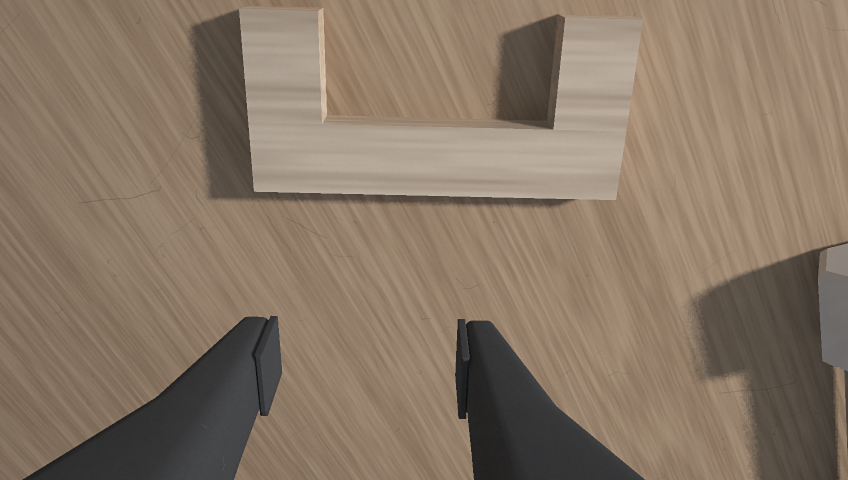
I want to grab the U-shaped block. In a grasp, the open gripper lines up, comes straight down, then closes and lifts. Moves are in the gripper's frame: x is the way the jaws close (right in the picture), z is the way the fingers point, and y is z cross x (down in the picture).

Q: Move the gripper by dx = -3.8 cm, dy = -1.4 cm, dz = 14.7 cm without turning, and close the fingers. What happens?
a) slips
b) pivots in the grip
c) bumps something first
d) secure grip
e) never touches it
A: c
